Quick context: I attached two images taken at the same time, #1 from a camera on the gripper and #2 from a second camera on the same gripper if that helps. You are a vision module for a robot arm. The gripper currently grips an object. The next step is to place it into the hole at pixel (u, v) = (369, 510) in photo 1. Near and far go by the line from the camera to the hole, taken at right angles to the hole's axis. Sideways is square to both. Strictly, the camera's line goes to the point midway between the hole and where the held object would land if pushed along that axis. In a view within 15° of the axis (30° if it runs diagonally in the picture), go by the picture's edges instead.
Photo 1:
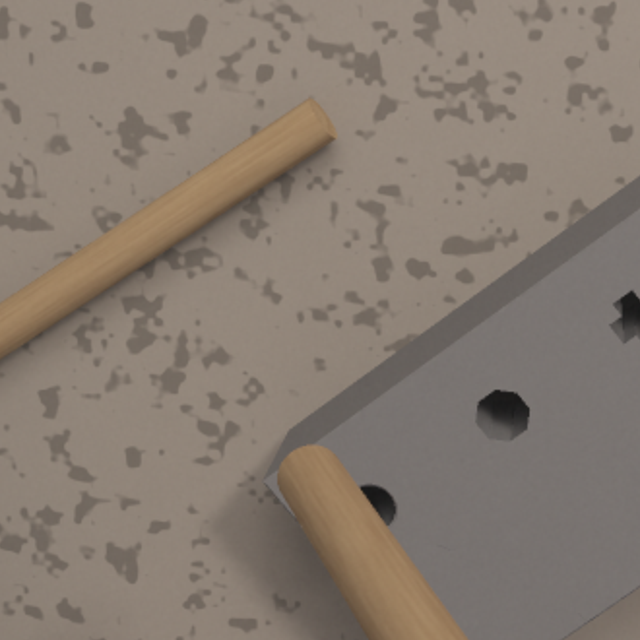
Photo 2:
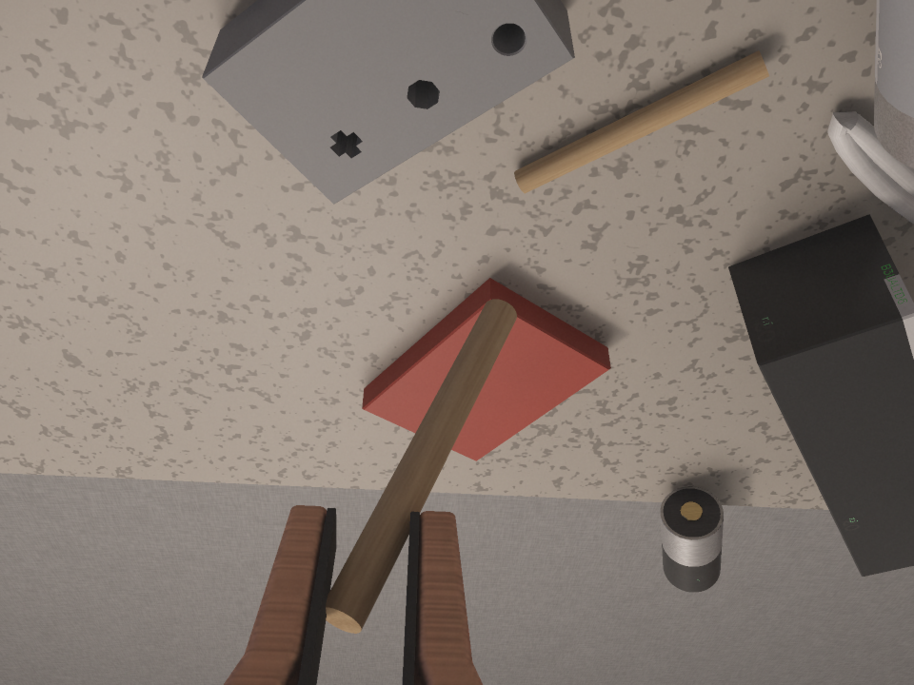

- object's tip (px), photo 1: (309, 475)
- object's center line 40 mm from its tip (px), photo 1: (412, 631)
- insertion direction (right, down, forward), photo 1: [-0.03, -0.27, 0.96]
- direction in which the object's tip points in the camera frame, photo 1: [-0.40, -0.26, 0.88]
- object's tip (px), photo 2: (500, 312)
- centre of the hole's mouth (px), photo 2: (509, 39)
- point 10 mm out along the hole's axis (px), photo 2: (510, 62)
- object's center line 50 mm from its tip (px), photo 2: (396, 512)
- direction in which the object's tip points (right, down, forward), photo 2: [0.38, -0.69, 0.62]
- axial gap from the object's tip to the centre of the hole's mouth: 58 mm
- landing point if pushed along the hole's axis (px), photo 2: (494, 143)
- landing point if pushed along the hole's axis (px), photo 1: (376, 327)
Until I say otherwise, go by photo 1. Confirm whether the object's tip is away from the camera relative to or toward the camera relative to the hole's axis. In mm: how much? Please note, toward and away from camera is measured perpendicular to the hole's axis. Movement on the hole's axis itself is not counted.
toward, 26 mm
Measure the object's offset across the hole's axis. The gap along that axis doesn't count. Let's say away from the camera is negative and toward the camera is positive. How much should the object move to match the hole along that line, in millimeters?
-26 mm
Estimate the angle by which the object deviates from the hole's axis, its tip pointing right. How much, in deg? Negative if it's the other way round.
-20
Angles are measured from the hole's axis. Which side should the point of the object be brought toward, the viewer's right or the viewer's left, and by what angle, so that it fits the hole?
The viewer's right, 20°
